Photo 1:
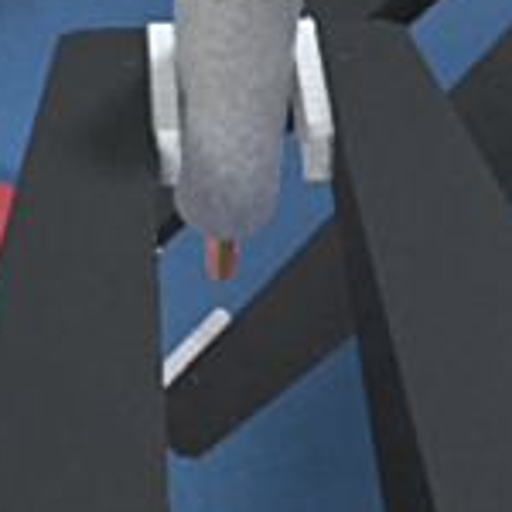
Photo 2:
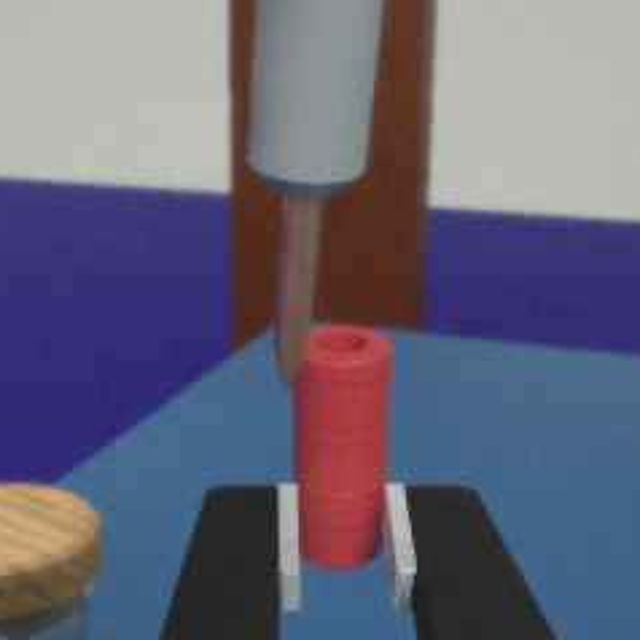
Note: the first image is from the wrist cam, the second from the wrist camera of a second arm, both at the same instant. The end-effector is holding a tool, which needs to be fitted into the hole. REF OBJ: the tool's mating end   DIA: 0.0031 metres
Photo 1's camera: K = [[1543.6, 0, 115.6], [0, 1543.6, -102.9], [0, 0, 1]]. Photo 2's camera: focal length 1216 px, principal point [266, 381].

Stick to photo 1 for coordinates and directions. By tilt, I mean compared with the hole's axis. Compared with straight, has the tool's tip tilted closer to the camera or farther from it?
Closer to the camera.
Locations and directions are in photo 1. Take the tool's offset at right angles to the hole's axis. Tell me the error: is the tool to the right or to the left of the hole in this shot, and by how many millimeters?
To the right, 14 millimeters
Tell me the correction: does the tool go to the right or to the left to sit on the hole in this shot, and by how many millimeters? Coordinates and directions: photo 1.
To the left, 14 millimeters
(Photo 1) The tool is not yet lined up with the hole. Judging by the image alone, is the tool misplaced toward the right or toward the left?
Toward the right
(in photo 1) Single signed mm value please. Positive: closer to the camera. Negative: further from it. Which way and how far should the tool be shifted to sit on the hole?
6
